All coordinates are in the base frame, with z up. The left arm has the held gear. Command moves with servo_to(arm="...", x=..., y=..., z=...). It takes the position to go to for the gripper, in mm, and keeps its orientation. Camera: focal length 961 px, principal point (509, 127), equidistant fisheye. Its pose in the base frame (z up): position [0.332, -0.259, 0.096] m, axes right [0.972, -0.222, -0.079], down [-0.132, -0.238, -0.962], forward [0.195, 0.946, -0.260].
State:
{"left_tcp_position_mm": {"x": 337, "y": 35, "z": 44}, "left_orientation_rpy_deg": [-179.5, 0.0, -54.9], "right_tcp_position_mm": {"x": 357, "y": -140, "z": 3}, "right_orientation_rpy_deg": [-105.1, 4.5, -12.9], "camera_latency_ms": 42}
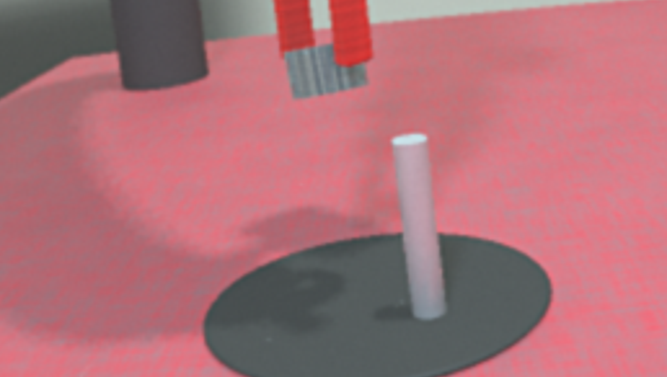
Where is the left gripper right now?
{"x": 337, "y": 35, "z": 44}
